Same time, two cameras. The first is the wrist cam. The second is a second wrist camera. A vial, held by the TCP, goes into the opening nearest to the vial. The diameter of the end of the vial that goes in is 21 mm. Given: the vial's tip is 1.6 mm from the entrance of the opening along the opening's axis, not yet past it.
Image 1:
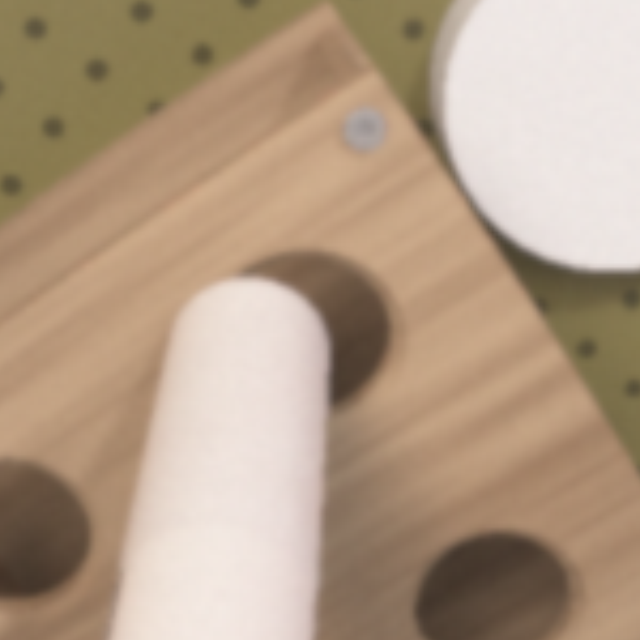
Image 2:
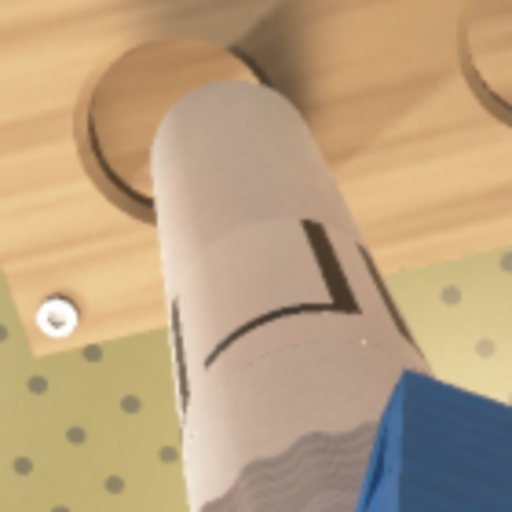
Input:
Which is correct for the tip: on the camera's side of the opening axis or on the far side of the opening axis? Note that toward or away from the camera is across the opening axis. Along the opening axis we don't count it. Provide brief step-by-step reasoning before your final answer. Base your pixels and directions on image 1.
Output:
Image 1: tip at [249, 347], opening at [305, 345]
Image 2: tip at [232, 157], opening at [179, 131]
Let g be the gap along the axis, d the offset away from image 1's camera, and s the offset to the right in image 1
s ≈ -7.4 mm
In image 1 it looks -1.6 mm out along the axis: 0.36 g + 0.93 d + 0.04 s = -1.6
In image 2 it looks 1.0 mm out along the axis: 0.31 g - 0.93 d + 0.19 s = 1.0
Solving: g = 1.6 mm, d = -2.0 mm
Final answer: camera's side
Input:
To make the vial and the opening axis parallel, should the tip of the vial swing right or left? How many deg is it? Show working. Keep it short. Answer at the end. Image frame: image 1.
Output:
Tip at [249, 347]
50 mm back along its center line: [222, 550]
If it were straight, that would be at [277, 510]
The difference has a component of 63.4 px left
At about 9.25 px/mm, that's 63.4 / 9.25 = 6.9 mm
Its back end leans asin(6.9 / 50) = 8° that way, so its tip points right
Final answer: 8° left
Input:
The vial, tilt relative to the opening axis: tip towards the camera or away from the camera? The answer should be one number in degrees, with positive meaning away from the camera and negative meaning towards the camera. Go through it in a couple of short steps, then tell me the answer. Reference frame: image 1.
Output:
Tip at [249, 347]
50 mm back along its center line: [222, 550]
If it were straight, that would be at [277, 510]
The difference has a component of 30.5 px away from the camera
At about 8.22 px/mm, that's 30.5 / 8.22 = 3.7 mm
Its back end leans asin(3.7 / 50) = 4° that way, so its tip points towards the camera
Final answer: -4
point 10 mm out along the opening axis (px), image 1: [312, 372]
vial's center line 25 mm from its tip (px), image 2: [249, 213]
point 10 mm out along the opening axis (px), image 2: [170, 154]
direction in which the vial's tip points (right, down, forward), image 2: [-0.16, -0.32, 0.93]
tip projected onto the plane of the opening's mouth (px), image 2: [233, 154]
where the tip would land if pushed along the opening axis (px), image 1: [248, 342]
